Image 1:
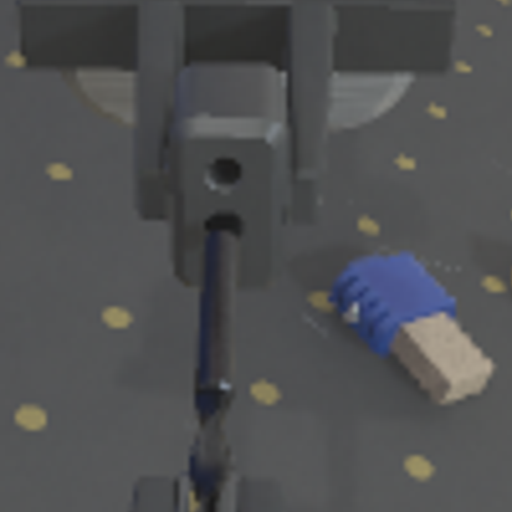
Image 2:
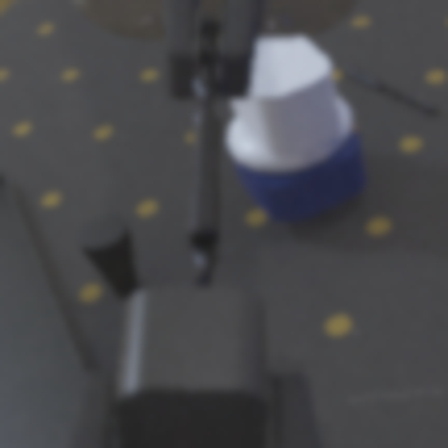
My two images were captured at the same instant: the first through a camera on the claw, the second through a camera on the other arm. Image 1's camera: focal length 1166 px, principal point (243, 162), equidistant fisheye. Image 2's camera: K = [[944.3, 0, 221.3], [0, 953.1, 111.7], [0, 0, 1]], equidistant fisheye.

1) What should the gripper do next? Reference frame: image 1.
It's lined up and straight, so slide it straight in.
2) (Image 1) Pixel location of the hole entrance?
(224, 174)
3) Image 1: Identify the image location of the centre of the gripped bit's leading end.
(221, 242)
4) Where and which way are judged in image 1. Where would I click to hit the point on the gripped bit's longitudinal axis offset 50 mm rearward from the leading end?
(208, 508)
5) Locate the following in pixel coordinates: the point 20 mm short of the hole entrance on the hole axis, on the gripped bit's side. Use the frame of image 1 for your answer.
(220, 252)
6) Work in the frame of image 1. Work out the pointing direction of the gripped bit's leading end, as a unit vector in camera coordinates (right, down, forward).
[0.01, -0.56, 0.83]
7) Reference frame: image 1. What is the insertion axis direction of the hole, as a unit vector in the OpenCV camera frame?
[0.01, -0.56, 0.83]
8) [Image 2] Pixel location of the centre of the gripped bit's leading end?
(203, 241)
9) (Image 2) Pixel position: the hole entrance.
(200, 323)
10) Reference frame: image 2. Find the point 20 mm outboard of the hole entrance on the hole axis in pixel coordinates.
(204, 230)
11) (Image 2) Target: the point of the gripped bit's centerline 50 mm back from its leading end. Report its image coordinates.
(210, 71)
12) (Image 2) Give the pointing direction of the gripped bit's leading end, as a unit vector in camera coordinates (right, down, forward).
[-0.01, 0.56, -0.83]
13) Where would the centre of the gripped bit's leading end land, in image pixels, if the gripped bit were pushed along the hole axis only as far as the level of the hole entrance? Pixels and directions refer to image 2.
(200, 323)
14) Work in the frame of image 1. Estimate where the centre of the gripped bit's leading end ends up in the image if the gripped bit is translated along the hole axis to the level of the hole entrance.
(224, 174)
